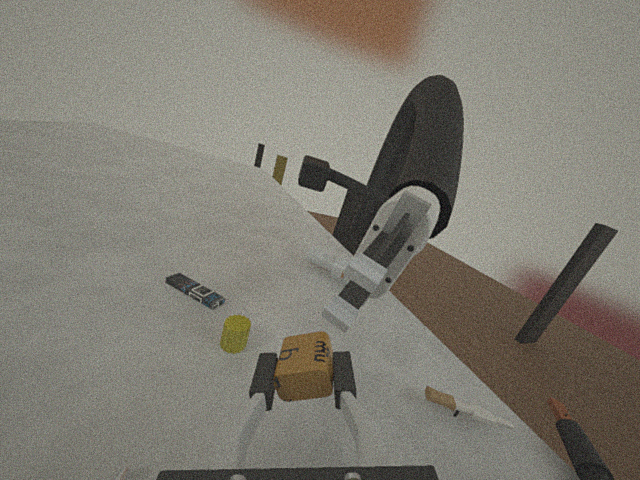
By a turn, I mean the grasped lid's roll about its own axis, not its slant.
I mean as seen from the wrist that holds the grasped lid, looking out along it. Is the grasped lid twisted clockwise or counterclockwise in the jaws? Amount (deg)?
13° counterclockwise
